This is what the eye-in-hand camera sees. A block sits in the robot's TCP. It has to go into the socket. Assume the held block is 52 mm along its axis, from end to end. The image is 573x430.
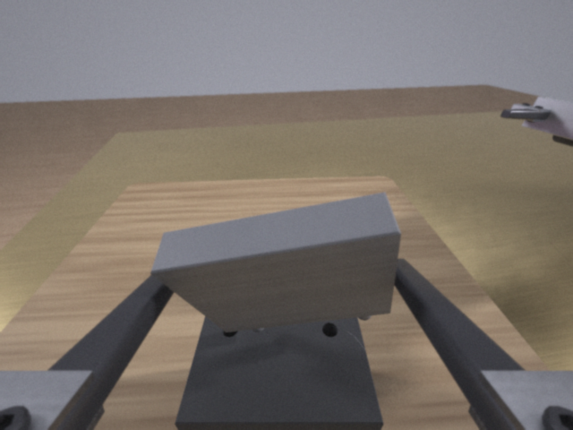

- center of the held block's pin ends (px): (309, 319)
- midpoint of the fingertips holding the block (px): (286, 264)
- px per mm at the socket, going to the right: 2.7
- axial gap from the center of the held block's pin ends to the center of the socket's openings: 8.8 mm
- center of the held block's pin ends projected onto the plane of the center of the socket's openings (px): (308, 334)
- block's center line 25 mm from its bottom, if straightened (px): (313, 267)
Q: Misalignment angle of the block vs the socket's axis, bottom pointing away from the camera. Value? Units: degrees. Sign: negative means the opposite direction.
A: +16
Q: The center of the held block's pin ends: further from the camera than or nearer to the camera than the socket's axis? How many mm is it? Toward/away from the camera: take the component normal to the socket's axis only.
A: 1.3 mm nearer
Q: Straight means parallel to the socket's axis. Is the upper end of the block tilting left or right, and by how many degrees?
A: Left, 13 degrees
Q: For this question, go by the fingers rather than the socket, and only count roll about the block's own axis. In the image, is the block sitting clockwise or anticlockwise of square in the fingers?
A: anticlockwise
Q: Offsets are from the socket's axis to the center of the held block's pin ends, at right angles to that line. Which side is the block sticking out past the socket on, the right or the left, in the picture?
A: right
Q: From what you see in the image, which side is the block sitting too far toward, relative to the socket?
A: The right
